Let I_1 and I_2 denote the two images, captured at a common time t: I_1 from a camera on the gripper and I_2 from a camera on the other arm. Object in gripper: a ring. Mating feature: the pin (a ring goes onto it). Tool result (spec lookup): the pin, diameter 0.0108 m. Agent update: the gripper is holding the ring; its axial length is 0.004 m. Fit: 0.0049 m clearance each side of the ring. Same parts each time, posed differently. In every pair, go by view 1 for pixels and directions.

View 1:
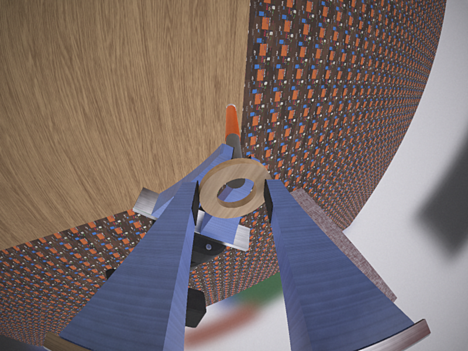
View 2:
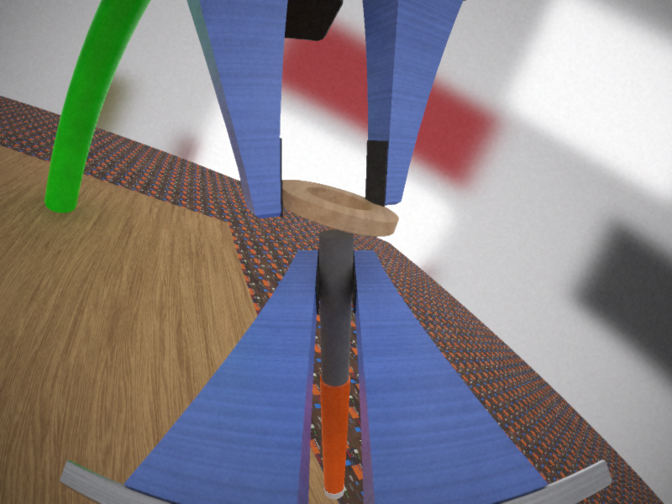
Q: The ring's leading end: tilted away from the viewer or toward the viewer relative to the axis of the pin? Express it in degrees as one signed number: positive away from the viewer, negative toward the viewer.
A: -9.8
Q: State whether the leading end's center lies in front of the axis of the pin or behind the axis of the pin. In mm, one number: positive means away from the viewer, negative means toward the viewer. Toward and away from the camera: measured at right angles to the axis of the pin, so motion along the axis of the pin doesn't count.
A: 0.0

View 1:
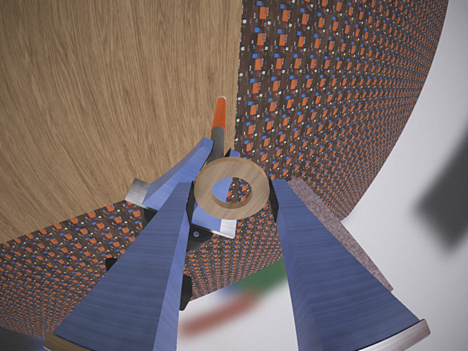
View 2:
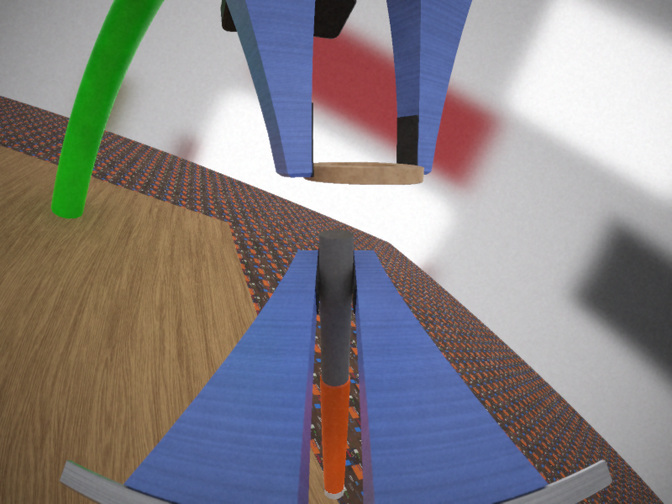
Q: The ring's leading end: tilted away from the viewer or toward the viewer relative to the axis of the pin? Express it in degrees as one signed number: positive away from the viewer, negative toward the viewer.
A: -0.2
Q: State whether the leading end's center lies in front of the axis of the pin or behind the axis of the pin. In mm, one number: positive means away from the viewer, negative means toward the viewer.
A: -1.4

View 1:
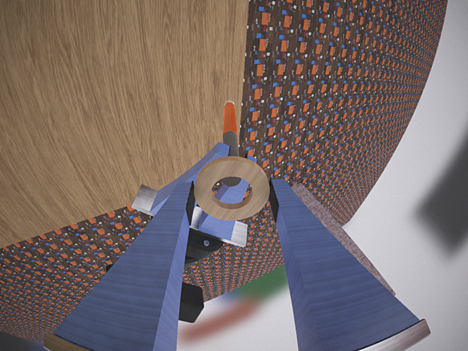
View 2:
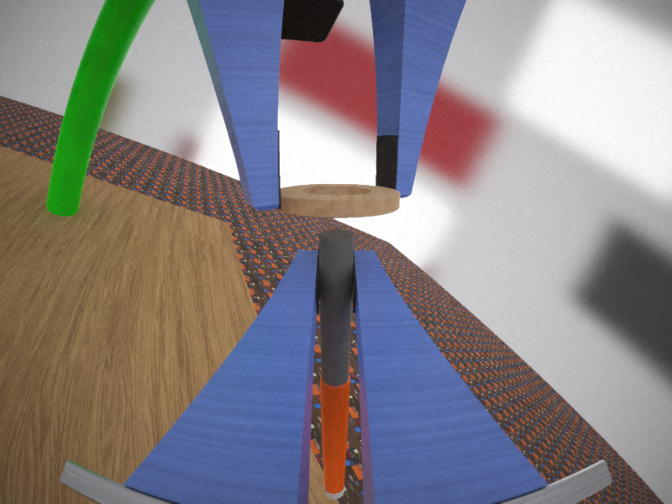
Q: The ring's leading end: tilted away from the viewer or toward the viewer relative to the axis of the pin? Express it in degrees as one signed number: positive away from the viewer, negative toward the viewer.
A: 0.0
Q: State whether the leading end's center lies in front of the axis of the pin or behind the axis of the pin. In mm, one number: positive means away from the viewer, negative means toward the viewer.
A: 0.0
